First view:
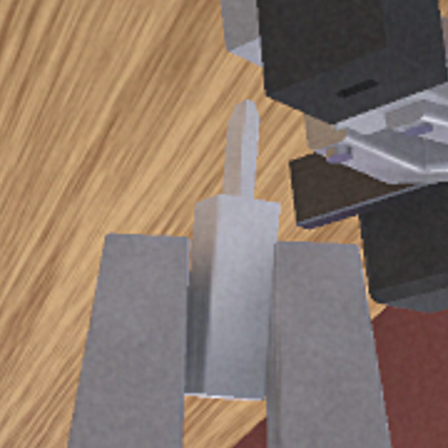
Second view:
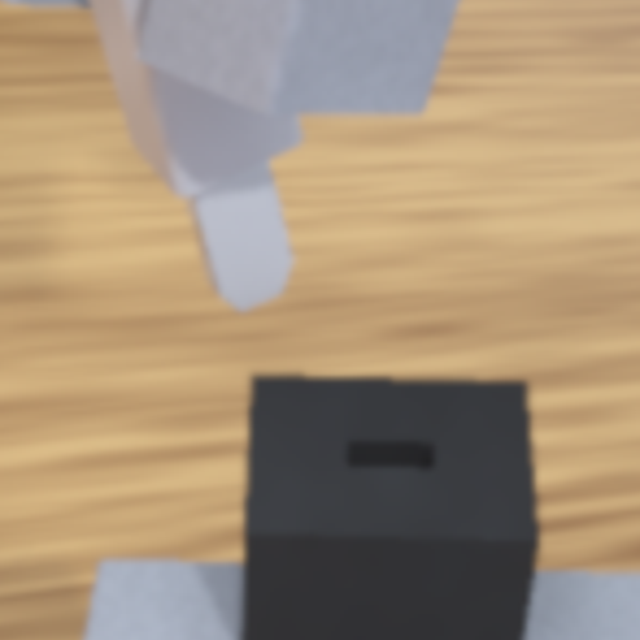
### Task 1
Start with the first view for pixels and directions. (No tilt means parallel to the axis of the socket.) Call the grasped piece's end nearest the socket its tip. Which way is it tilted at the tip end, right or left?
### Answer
right
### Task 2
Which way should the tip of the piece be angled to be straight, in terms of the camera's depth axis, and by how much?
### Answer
Away from the camera, 7°
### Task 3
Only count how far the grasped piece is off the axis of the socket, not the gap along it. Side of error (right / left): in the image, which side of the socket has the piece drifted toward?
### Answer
Left
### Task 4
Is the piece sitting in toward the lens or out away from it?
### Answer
in
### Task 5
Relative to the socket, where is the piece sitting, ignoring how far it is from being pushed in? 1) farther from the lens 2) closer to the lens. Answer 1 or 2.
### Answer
2
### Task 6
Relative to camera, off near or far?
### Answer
Near
